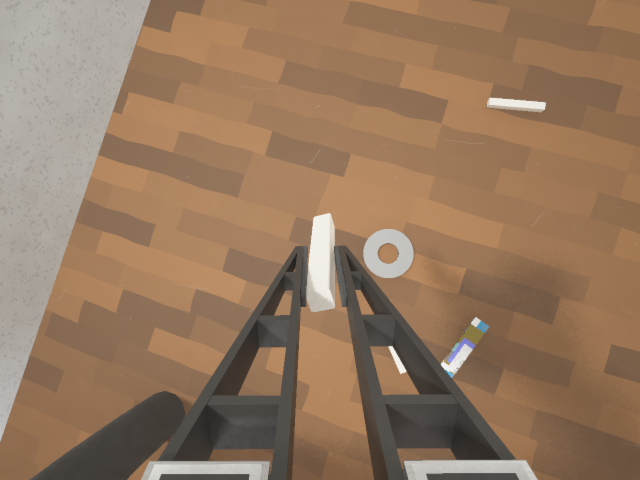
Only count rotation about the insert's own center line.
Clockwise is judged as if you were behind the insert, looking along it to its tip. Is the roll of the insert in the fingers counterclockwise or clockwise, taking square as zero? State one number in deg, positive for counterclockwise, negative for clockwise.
16

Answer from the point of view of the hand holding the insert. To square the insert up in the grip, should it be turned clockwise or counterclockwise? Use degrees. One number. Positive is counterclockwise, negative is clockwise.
-16

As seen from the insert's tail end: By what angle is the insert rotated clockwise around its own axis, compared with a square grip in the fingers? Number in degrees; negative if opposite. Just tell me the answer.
-16

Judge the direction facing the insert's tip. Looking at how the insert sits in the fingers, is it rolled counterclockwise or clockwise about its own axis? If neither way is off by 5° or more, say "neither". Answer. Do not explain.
Clockwise
